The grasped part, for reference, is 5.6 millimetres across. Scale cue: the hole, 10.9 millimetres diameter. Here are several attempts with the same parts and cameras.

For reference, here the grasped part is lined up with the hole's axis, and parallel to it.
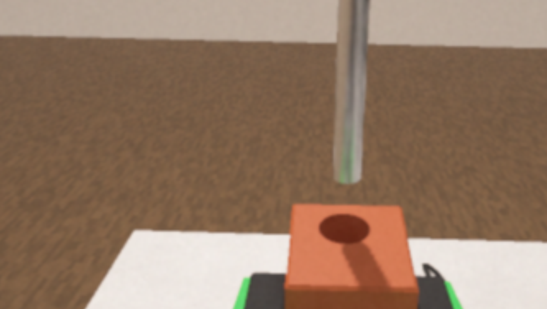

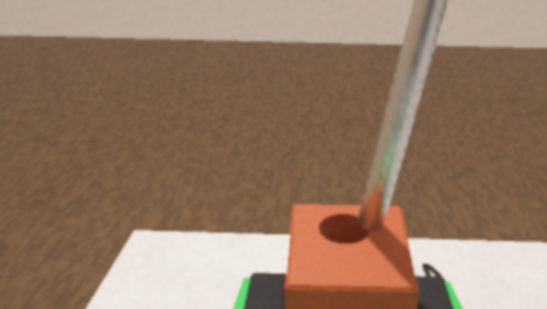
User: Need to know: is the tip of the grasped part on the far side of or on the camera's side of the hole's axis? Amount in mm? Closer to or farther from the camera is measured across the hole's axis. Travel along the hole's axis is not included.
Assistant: 2.0 mm to the far side

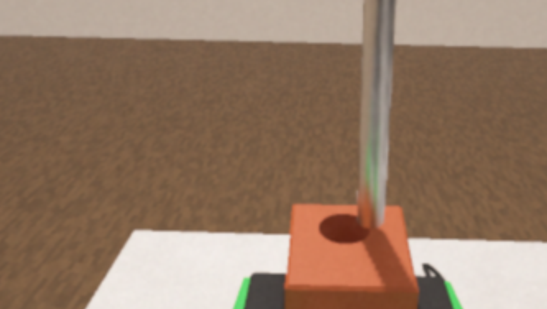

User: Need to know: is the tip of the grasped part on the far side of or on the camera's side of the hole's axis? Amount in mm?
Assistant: 0.2 mm to the camera's side

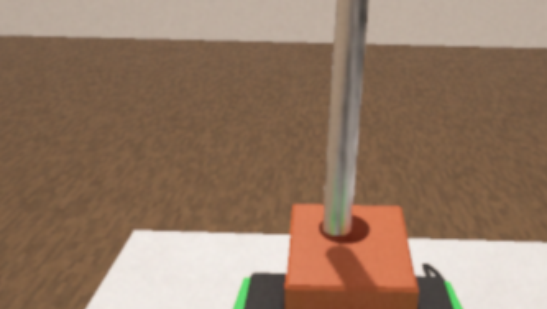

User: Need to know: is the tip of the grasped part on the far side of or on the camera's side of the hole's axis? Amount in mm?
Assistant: 6.2 mm to the camera's side

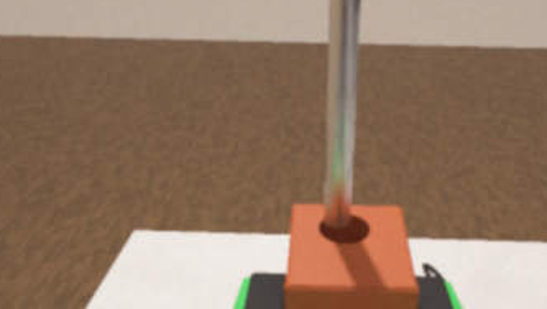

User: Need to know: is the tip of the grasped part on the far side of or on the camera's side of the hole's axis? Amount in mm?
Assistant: 2.5 mm to the far side

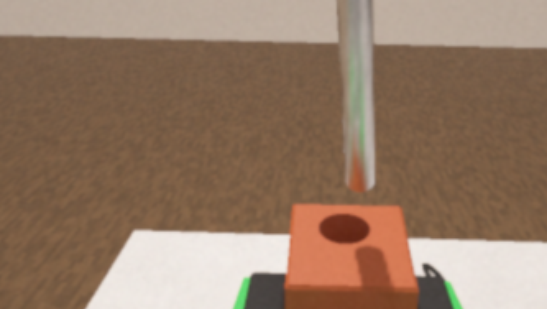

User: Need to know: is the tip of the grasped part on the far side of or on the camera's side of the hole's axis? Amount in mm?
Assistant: 1.0 mm to the camera's side

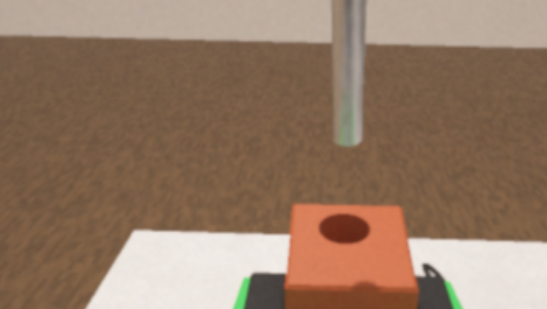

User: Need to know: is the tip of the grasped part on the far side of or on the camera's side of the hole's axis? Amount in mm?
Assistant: 5.2 mm to the camera's side

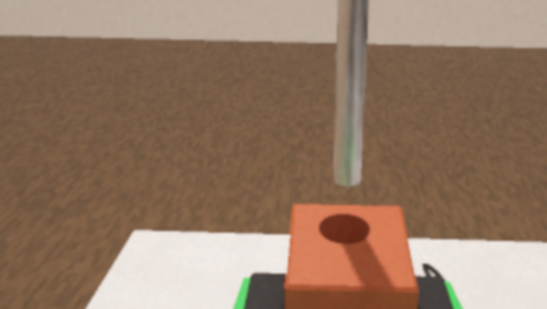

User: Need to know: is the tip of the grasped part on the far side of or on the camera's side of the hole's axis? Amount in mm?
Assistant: 1.7 mm to the far side
